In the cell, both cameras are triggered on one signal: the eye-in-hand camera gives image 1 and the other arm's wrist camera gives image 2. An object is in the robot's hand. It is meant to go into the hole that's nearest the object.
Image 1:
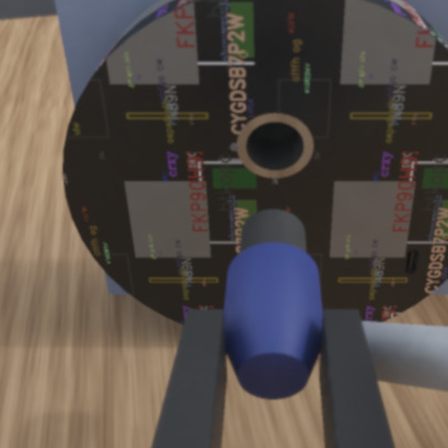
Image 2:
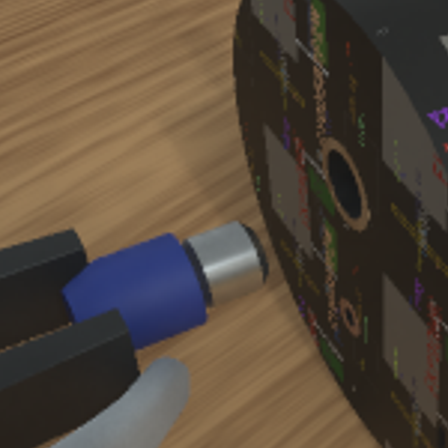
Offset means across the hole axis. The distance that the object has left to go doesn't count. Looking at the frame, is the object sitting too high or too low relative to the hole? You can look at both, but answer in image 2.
Too low

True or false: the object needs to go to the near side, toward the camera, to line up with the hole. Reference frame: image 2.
True

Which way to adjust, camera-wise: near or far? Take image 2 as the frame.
Near.
